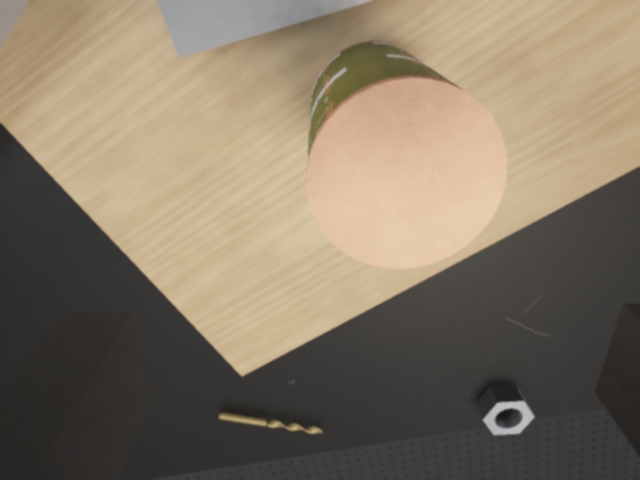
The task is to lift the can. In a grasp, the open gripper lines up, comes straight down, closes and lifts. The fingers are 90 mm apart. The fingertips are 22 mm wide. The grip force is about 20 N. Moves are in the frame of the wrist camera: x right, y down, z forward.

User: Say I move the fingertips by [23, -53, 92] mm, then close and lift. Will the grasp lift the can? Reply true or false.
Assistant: true
